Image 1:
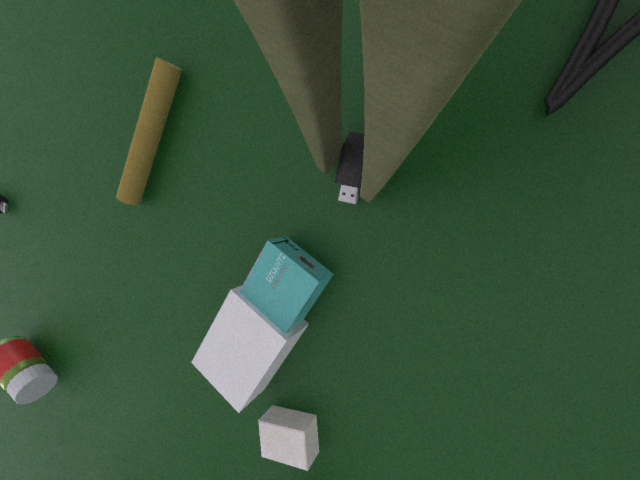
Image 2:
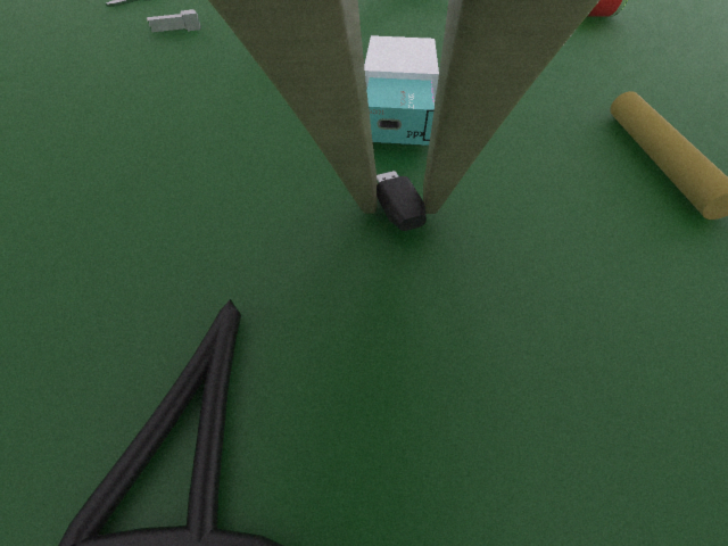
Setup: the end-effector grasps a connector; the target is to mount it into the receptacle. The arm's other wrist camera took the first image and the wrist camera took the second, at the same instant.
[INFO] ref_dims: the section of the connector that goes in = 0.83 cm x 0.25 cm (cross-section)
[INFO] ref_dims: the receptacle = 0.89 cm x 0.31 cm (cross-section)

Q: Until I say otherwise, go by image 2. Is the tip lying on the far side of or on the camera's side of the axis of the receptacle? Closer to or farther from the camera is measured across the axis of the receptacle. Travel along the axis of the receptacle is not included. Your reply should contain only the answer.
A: far side
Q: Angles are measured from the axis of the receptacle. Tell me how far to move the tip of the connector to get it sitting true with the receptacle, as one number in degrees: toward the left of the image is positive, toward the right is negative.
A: -22°
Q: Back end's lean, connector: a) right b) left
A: a
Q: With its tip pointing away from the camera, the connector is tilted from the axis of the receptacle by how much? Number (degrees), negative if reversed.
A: -1
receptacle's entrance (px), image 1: (306, 262)
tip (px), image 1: (347, 202)
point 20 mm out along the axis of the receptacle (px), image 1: (330, 224)
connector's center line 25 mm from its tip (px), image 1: (360, 141)
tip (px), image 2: (385, 175)
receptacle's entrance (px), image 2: (389, 124)
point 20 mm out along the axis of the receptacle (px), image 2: (387, 149)
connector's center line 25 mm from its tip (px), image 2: (410, 218)
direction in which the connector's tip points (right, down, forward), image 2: [-0.29, -0.74, 0.61]
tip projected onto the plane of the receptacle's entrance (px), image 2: (389, 134)
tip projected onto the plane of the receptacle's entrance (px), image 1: (311, 260)
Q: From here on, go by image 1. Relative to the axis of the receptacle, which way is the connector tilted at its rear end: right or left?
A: left
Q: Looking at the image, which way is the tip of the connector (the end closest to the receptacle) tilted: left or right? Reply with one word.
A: right
